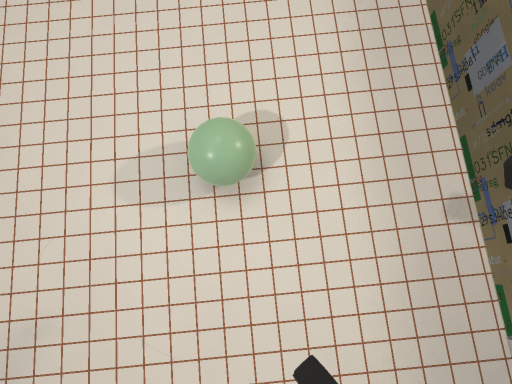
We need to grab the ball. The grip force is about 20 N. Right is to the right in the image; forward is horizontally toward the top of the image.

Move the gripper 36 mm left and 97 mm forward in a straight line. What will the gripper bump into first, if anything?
Nothing
